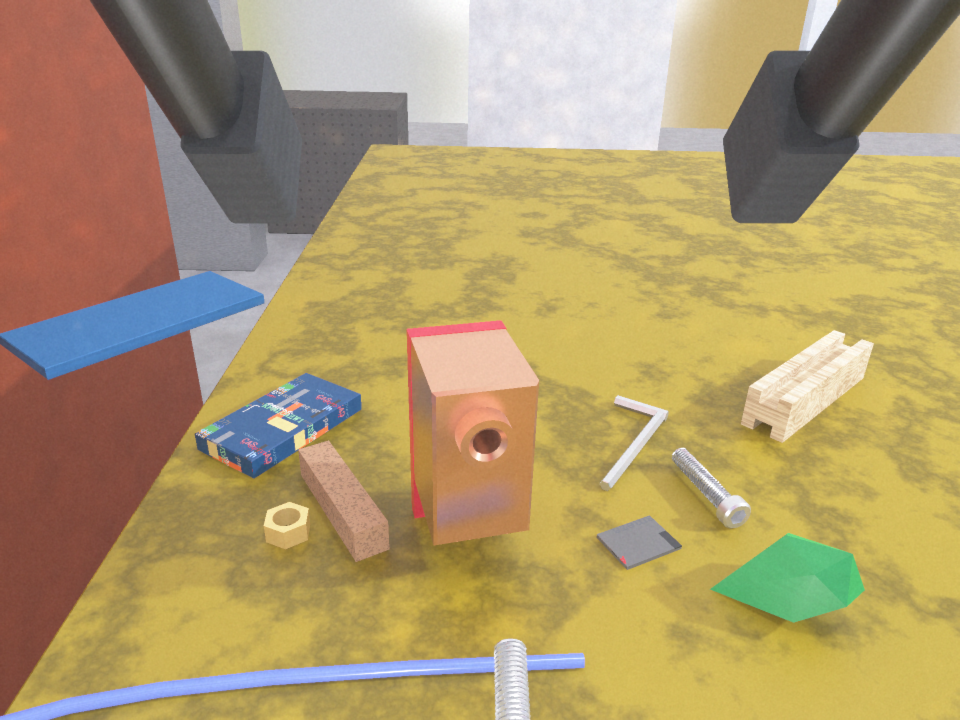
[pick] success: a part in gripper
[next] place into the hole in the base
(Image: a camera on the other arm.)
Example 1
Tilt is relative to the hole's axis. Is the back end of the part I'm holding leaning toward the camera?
No.
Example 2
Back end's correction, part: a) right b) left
a
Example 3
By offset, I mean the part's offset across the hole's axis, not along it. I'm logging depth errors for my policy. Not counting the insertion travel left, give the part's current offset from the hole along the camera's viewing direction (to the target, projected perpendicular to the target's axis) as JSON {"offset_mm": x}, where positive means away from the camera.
{"offset_mm": 18}
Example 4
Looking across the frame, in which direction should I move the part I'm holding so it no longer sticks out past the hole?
To the right.
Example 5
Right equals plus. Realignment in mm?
19 mm
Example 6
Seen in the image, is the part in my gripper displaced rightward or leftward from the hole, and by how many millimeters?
Leftward, 19 mm
